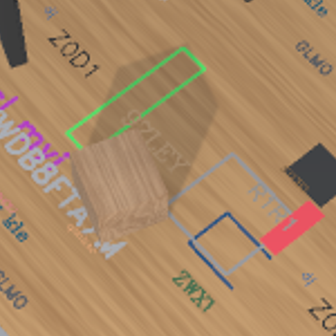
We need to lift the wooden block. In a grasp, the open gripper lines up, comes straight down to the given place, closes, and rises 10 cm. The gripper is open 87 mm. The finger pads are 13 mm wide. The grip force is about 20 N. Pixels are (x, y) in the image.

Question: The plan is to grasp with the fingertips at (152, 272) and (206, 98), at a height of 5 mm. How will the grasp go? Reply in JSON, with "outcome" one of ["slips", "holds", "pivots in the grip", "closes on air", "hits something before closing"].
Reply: {"outcome": "slips"}
